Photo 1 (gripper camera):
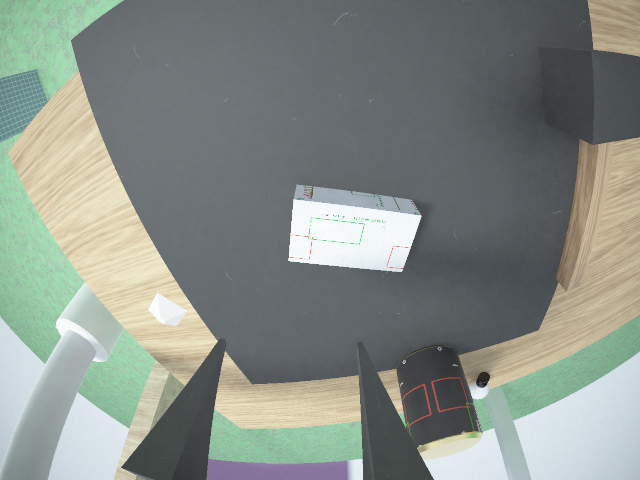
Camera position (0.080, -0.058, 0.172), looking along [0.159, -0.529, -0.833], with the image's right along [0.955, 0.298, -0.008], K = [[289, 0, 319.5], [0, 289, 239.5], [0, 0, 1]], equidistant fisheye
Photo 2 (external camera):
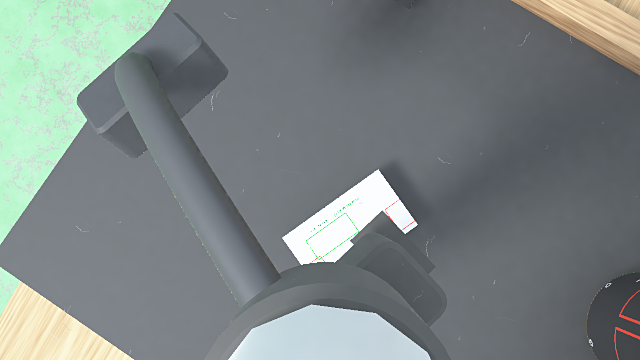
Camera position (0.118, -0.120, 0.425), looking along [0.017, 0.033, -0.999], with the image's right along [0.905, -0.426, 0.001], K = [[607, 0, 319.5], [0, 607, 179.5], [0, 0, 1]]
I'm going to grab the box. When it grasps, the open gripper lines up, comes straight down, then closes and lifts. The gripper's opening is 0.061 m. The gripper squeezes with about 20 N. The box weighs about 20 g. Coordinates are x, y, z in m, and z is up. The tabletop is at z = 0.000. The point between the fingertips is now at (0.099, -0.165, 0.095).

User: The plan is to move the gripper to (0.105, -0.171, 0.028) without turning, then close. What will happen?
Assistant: The fingers miss it, and close on air.
